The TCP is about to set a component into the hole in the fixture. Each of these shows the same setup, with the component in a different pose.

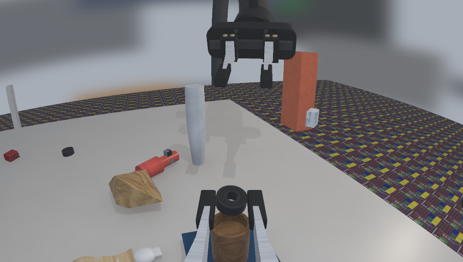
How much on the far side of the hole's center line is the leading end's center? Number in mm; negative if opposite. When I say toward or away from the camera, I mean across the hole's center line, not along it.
16

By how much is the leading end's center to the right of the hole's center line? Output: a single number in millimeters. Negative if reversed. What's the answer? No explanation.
0

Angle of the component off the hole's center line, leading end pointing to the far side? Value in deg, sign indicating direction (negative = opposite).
11
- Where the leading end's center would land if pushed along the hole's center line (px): [230, 206]
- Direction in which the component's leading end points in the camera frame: [-0.12, 0.84, 0.53]
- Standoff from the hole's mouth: 2 mm

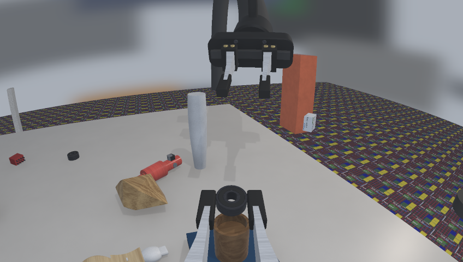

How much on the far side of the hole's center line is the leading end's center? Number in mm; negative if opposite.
5

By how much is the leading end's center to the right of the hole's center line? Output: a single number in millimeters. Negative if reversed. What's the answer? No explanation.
0

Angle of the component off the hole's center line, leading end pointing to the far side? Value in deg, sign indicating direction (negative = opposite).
14
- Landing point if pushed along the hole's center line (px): [231, 217]
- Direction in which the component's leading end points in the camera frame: [-0.04, 0.82, 0.58]
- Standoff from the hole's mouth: 13 mm

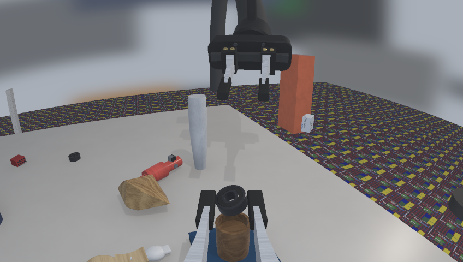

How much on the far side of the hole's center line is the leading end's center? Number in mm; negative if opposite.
0

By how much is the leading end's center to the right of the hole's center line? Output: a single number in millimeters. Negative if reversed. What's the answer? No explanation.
0

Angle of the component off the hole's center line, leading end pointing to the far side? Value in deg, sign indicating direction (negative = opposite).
13
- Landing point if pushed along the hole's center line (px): [232, 221]
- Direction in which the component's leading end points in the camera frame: [0.26, 0.80, 0.53]
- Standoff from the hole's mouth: 17 mm

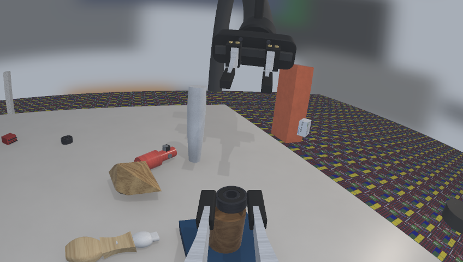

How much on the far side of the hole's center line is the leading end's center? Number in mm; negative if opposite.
0

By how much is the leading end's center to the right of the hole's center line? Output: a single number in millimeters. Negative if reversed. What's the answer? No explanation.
2

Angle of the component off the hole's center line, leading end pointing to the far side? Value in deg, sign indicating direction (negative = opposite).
2
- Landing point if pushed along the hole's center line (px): [230, 210]
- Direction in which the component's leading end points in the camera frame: [0.00, 0.93, 0.35]
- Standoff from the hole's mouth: 6 mm

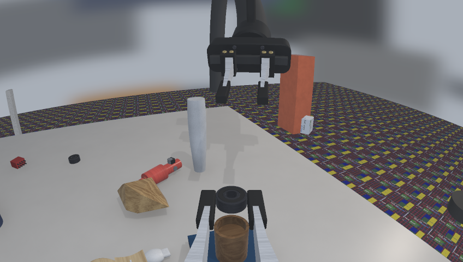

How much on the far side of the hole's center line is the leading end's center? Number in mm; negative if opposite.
0

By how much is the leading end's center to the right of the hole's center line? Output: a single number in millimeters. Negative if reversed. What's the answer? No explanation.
0

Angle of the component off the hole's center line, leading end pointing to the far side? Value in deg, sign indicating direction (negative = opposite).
0
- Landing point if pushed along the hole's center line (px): [231, 226]
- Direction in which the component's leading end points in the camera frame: [0.00, 0.93, 0.35]
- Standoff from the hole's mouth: 21 mm

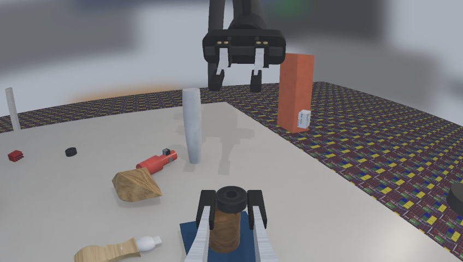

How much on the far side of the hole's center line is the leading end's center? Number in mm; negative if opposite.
-4

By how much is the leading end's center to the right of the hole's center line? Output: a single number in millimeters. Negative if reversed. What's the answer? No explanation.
6

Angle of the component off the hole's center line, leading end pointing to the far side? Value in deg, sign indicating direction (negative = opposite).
0
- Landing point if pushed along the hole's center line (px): [231, 214]
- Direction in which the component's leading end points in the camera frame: [0.00, 0.93, 0.35]
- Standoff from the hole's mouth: 10 mm
